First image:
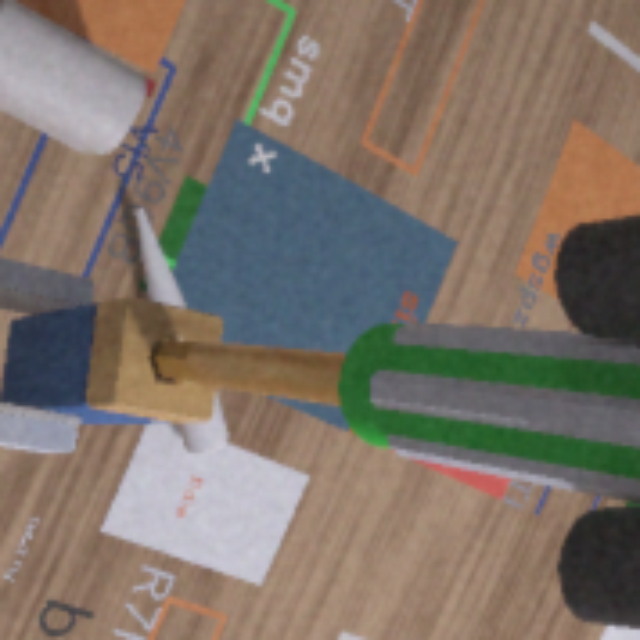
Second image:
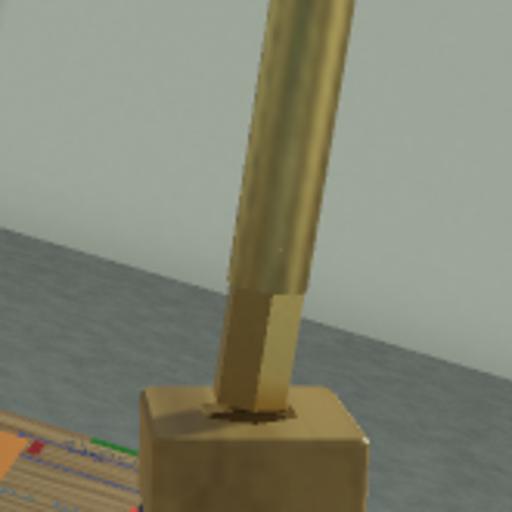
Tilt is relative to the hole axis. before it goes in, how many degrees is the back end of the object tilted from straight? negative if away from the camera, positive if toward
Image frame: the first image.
+4°
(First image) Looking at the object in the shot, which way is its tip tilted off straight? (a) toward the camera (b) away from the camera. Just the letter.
b
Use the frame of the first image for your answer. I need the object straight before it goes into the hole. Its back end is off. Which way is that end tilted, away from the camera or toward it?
Toward the camera.
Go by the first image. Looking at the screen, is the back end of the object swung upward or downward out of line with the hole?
downward
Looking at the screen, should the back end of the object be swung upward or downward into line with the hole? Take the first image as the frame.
upward
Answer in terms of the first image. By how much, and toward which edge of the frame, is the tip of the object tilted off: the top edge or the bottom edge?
6° toward the top edge
